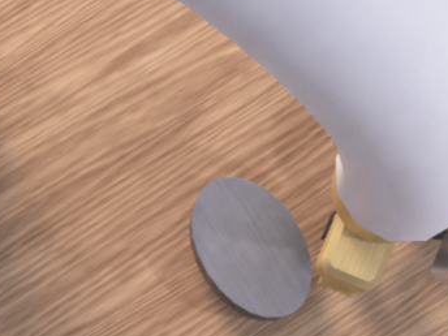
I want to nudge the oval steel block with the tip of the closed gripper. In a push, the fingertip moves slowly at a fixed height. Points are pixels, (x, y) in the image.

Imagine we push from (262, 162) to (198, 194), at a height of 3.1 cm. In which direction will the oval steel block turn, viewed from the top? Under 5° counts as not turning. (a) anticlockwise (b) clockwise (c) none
a
